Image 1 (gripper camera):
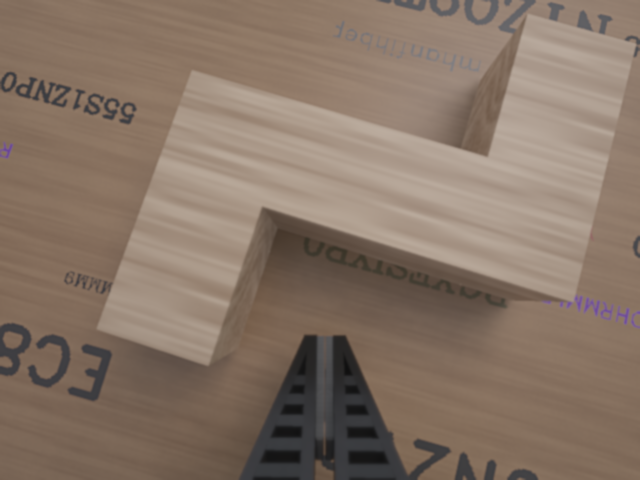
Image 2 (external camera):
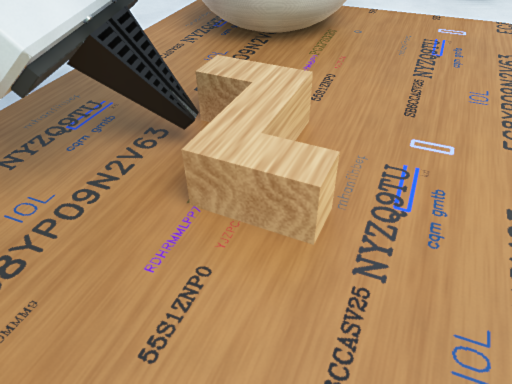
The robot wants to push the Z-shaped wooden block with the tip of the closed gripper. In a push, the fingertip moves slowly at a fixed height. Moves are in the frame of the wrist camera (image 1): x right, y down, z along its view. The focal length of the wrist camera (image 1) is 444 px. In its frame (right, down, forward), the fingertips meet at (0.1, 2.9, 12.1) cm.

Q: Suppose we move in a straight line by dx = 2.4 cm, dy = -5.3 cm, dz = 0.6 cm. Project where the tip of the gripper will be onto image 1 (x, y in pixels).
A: (407, 157)

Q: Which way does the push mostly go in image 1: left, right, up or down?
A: up

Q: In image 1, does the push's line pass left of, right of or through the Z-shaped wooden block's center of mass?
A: Right of it

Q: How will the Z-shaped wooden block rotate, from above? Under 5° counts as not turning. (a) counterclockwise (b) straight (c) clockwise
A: a

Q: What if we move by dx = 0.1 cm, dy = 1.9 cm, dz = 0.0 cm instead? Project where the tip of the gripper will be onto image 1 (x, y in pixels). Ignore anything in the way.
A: (327, 415)

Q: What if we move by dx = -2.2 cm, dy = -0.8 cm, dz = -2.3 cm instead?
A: (225, 333)

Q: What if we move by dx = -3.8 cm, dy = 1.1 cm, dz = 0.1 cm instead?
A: (185, 385)

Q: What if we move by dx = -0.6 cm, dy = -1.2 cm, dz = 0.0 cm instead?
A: (301, 301)
